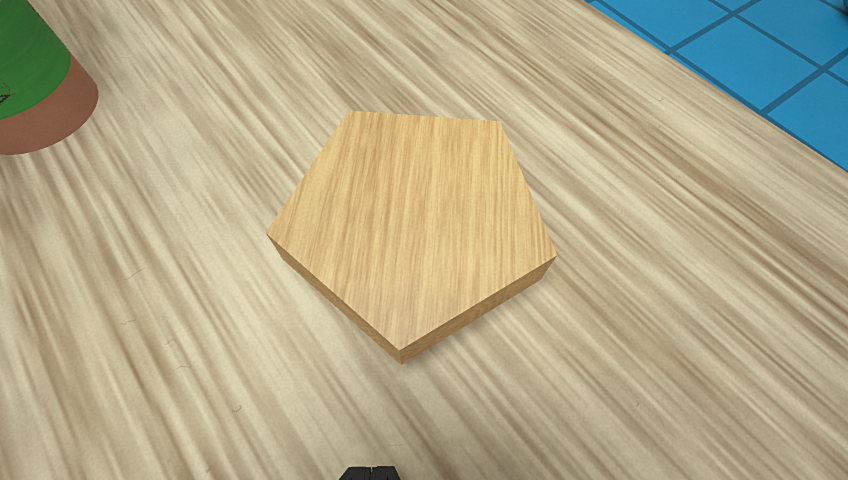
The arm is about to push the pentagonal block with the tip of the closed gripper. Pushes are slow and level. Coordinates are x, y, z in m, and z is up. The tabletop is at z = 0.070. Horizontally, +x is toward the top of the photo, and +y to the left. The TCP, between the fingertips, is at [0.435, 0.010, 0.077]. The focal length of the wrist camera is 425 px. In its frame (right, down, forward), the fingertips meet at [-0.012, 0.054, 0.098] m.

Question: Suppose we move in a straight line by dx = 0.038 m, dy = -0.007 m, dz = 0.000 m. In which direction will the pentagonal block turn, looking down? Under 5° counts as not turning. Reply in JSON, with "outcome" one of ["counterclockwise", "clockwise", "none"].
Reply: {"outcome": "none"}
